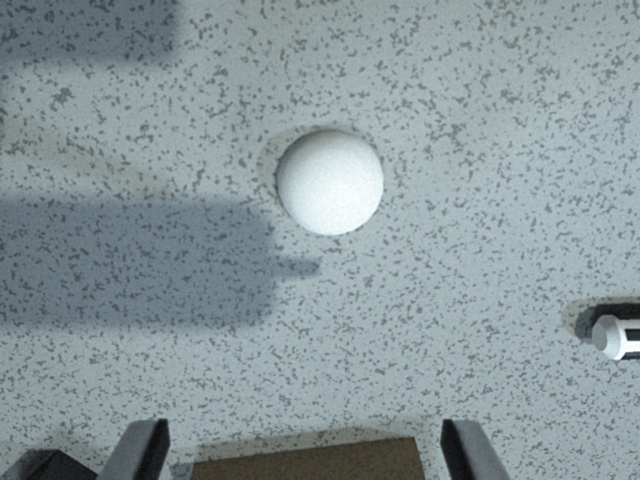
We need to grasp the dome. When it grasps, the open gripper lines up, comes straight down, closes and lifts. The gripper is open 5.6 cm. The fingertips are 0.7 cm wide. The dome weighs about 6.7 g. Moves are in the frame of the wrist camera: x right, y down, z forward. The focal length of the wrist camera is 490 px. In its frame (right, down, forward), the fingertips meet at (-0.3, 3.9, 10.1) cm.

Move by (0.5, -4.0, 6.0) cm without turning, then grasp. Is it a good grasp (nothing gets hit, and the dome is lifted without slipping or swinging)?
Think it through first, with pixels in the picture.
Open fingertips: (242, 237) and (412, 238)
Their height above the table: 0.9 cm
Way in: clear.
The fingers overlap it by 0.3 cm from their tips.
They meet a corner or a slope.
That's too steep for friction to hold.
Answer: No.
